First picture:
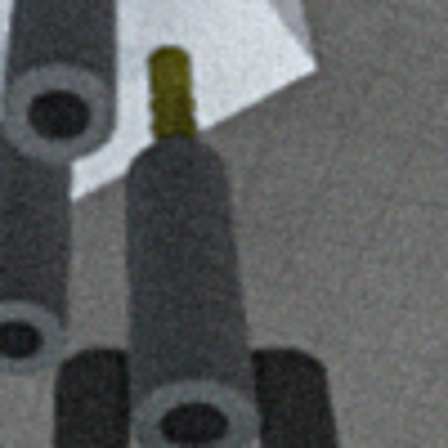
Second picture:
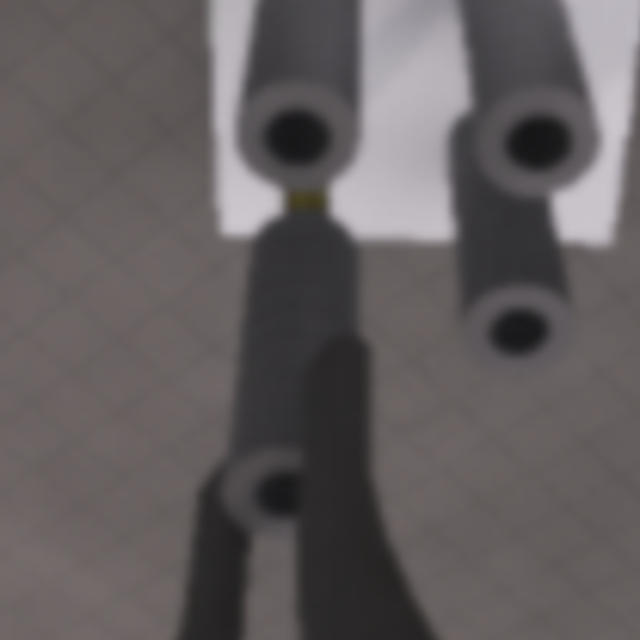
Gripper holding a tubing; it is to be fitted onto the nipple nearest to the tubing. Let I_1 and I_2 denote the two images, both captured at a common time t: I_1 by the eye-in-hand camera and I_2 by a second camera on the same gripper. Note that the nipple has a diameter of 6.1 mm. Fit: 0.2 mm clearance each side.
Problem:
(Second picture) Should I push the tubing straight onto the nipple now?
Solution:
Yes. It's lined up and straight, so slide it straight on.
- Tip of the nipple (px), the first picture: (175, 148)
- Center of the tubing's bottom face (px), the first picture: (176, 177)
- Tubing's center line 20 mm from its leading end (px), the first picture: (185, 296)
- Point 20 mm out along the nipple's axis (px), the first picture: (183, 260)
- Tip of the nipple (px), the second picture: (305, 222)
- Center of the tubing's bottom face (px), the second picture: (304, 251)
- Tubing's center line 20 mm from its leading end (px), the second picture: (297, 369)
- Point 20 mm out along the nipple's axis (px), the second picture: (297, 333)
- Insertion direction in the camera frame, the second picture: [0.00, -0.55, 0.84]
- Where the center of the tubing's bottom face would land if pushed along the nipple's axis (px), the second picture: (306, 222)
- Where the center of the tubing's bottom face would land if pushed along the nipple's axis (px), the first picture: (174, 147)
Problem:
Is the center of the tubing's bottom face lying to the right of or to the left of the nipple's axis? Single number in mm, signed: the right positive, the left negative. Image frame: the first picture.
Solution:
0
